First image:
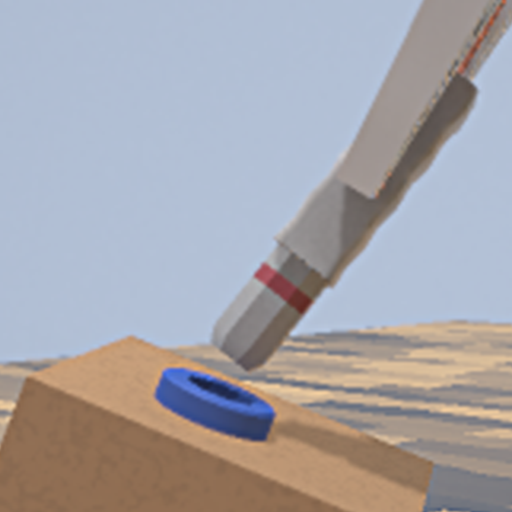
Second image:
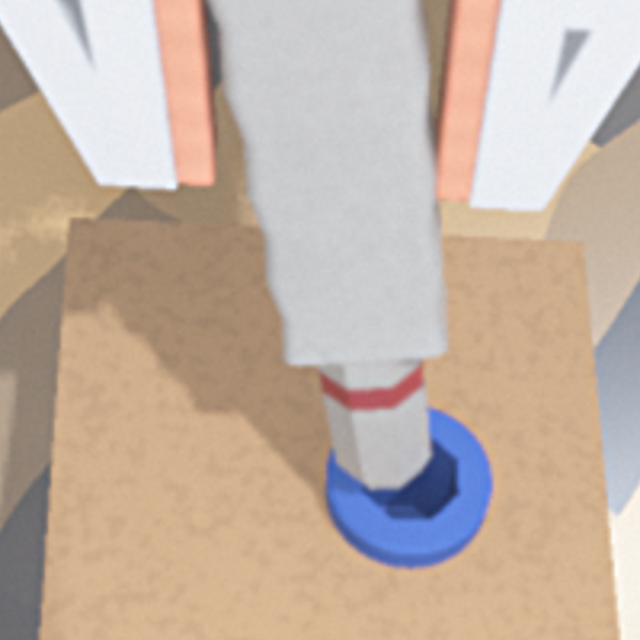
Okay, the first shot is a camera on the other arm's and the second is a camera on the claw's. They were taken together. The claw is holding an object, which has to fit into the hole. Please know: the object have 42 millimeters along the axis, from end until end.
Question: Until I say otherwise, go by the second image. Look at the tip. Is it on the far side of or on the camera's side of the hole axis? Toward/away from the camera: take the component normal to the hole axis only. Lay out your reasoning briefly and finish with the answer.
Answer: The second image: tip at [385, 462], hole at [410, 475]
The first image: tip at [229, 357], hole at [221, 390]
Let g be the gap along the axis, d the offset away from the second image's camera, and s the offset to the right in the second image
s ≈ -2.2 mm
In the second image it looks 0.6 mm out along the axis: 0.47 g + 0.88 d + 0.02 s = 0.6
In the first image it looks 4.0 mm out along the axis: 0.98 g - 0.05 d - 0.17 s = 4.0
Solving: g = 3.6 mm, d = -1.2 mm
So: Camera's side

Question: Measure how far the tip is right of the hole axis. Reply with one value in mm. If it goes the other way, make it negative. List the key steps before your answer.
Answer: Tip at [385, 462], hole at [410, 475]
Gap along the axis ≈ 3.6 mm
Pushed straight in, it lands at [382, 482]
Its miss has a component of 26.3 px left
Scale that way ≈ 11.95 px/mm
Offset = 26.3 / 11.95 = 2.2 mm
So: -2.2

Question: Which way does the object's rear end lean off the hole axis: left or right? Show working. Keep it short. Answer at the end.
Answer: Tip at [385, 462]
30 mm back along its center line: [334, 101]
If it were straight, that would be at [424, 202]
The difference has a component of 110.0 px left
At about 17.67 px/mm, that's 110.0 / 17.67 = 6.2 mm
Its rear end leans asin(6.2 / 30) = 12° that way, so its tip points right
So: Left

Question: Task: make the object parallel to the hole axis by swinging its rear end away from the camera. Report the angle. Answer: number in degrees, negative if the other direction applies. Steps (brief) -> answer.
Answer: If it were straight, the object would be seen about 29° from end-on
It's seen about 44° from end-on
Its rear end leans 44 - 29 = 15° away from the camera, so its tip points towards the camera
So: -15

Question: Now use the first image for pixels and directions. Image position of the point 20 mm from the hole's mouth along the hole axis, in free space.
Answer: [284, 231]

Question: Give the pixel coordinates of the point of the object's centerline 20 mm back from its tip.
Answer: [335, 225]

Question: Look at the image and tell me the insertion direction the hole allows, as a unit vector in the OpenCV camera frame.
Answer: [-0.38, 0.92, 0.12]

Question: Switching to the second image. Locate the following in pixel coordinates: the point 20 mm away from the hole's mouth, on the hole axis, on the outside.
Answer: [438, 335]

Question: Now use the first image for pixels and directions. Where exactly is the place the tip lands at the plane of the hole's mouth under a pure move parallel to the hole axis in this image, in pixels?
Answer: [218, 385]

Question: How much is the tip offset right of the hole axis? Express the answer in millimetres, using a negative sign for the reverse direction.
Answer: -0.5
